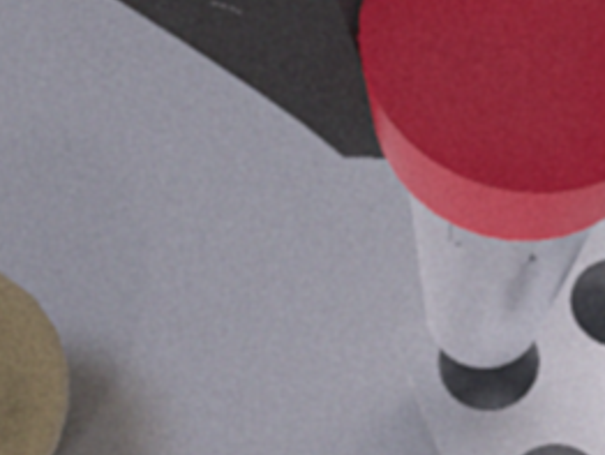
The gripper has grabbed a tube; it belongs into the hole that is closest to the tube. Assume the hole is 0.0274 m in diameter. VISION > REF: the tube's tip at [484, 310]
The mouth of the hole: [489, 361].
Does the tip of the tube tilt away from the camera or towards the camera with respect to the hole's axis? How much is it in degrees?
away, 11°

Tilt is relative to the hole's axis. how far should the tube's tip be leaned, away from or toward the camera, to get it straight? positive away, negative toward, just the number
-11°

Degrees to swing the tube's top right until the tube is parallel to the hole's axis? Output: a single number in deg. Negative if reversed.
-3

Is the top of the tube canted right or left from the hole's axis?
right
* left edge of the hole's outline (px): [437, 366]
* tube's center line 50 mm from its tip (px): [495, 247]
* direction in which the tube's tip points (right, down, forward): [-0.08, 0.28, 0.96]
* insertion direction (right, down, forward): [0.00, 0.45, 0.89]
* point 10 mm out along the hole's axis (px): [487, 348]
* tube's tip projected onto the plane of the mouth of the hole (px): [489, 362]
